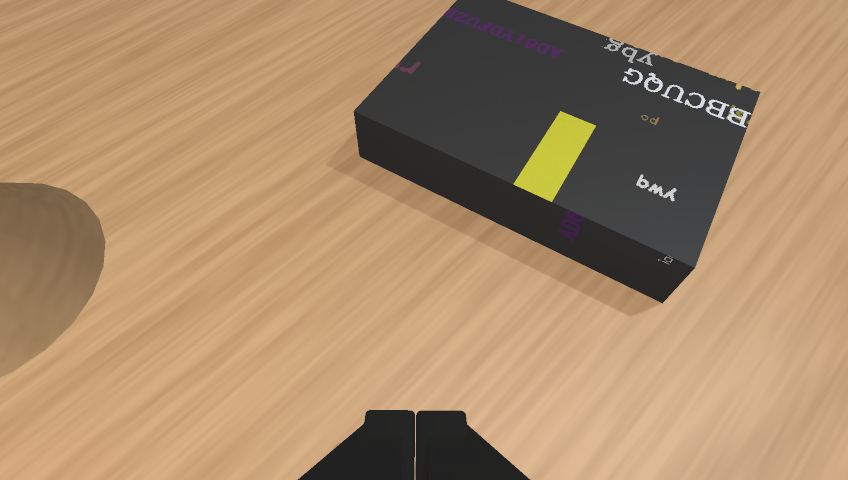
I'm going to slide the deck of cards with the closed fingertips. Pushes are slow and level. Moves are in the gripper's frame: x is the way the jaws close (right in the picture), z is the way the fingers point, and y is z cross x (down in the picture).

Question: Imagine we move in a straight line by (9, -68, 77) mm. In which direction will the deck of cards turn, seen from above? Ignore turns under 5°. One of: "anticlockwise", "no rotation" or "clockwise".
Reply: clockwise

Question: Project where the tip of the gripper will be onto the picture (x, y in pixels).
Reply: (449, 75)

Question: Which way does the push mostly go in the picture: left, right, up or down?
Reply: up

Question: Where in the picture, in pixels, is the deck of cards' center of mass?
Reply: (554, 125)

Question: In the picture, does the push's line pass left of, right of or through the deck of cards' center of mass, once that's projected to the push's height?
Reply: Left of it

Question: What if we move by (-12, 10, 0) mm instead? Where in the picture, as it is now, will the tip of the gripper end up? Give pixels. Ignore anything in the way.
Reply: (354, 467)

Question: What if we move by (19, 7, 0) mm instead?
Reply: (508, 456)
